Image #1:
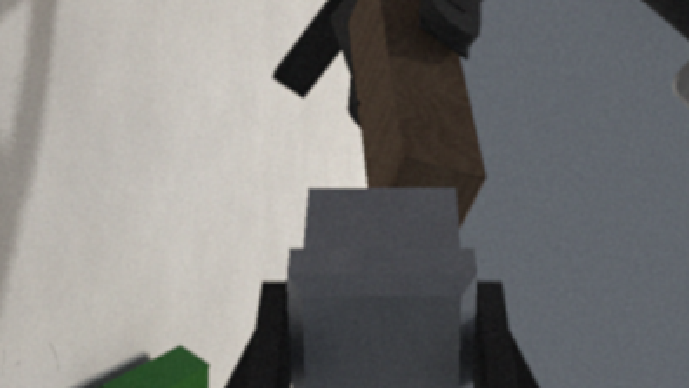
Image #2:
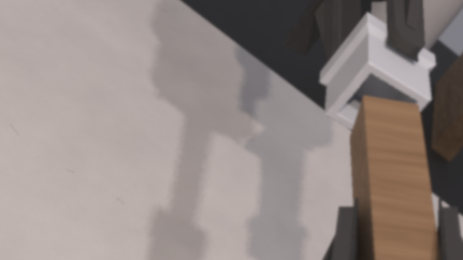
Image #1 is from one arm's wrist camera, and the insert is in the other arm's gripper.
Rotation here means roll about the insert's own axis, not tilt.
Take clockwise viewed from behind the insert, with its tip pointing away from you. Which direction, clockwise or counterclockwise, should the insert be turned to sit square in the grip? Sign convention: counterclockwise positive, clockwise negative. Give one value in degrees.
15.7
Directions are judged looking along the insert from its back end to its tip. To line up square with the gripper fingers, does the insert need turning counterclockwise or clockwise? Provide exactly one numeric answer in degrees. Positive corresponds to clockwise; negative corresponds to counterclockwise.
-15.7
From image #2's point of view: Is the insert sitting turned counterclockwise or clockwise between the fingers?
clockwise
